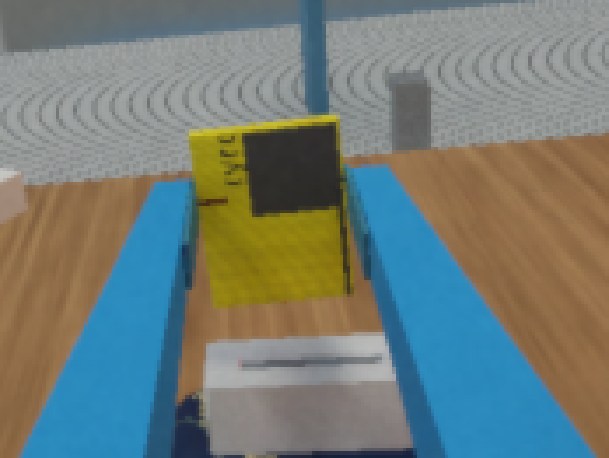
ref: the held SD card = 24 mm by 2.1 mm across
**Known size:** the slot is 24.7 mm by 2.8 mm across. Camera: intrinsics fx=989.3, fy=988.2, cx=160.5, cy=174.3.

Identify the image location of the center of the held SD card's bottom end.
[283, 299]
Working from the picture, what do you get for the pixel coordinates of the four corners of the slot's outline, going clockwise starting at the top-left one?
[241, 358], [380, 351], [382, 360], [241, 367]
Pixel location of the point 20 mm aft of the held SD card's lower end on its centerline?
[270, 193]
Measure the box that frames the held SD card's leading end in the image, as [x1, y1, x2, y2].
[214, 289, 354, 309]
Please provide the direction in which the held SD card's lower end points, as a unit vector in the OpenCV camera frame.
[0.15, 0.92, 0.37]
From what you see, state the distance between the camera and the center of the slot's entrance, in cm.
18.0 cm
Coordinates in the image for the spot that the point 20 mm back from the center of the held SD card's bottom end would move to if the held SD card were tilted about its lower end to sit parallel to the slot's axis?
[275, 191]
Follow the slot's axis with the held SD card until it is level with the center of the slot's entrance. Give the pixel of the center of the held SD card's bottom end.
[288, 365]
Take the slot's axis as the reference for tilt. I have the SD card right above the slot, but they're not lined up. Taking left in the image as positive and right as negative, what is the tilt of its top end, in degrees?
2.3°
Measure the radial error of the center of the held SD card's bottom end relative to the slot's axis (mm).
4
